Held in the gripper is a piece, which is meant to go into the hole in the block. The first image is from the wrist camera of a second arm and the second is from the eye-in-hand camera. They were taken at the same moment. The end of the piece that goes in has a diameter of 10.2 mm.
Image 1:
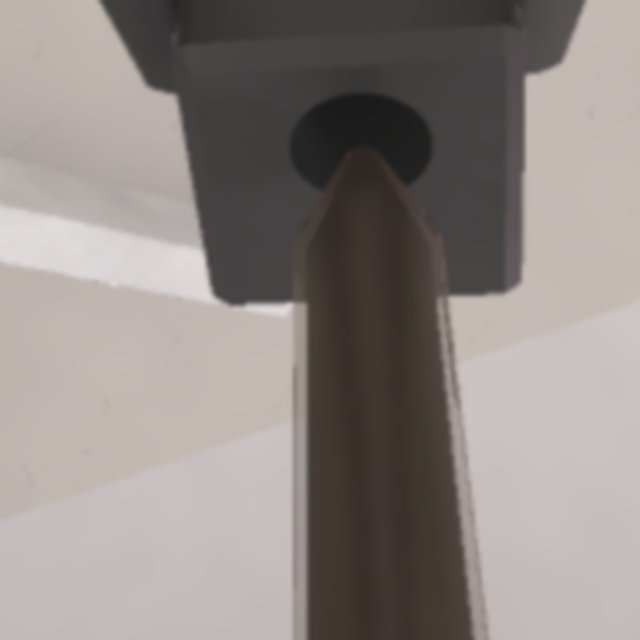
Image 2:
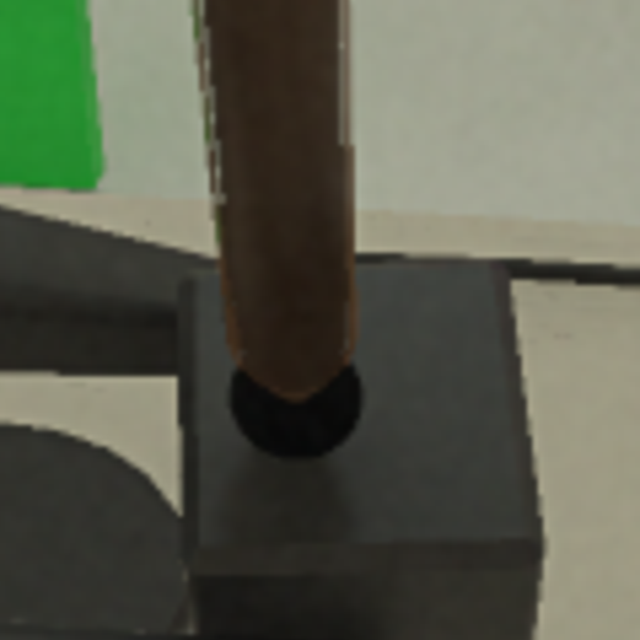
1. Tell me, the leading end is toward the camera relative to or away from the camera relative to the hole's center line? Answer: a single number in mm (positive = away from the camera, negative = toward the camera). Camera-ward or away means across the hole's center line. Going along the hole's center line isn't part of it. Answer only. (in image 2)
0.1
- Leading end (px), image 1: x=362, y=159
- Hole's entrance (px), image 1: x=361, y=147
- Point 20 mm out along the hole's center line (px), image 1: x=372, y=363
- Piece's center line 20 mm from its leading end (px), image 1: x=375, y=380
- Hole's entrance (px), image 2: x=295, y=395
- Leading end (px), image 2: x=294, y=386
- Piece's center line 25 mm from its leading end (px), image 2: x=284, y=220
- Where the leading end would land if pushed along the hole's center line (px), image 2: x=295, y=394
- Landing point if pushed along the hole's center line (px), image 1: x=362, y=147
